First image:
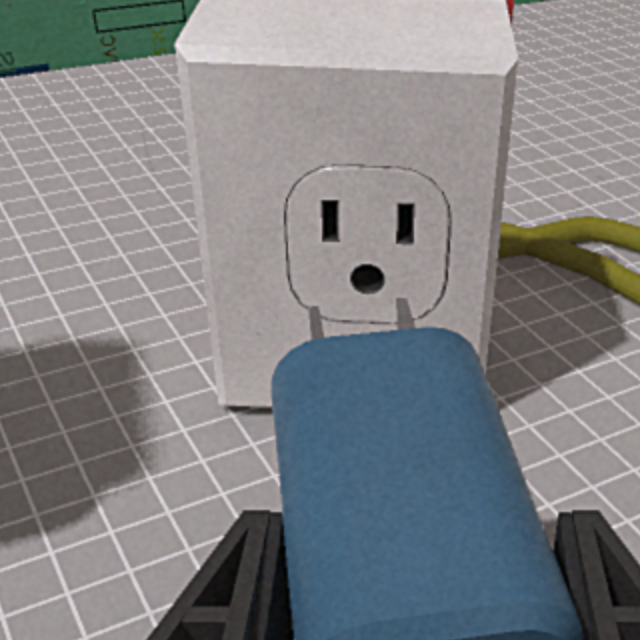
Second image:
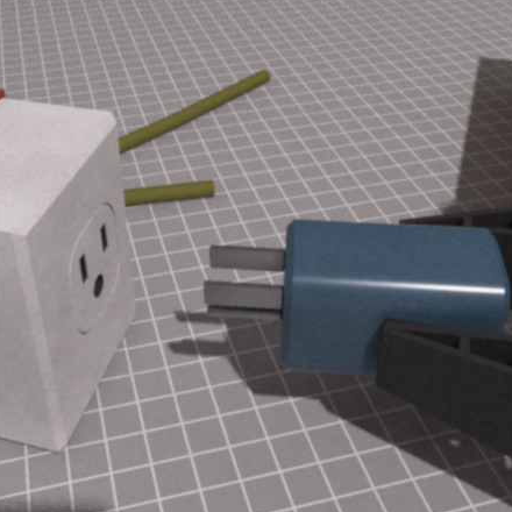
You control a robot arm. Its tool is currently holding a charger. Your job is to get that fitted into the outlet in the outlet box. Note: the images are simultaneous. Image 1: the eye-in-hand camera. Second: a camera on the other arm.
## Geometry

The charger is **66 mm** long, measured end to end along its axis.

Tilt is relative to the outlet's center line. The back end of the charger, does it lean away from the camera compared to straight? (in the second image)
Yes
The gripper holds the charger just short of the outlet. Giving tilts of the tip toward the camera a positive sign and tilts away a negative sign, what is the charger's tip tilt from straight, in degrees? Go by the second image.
+7°
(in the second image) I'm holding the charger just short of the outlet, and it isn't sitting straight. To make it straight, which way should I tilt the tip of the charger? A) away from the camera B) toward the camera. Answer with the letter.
A
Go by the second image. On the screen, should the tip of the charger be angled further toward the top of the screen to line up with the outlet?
Yes
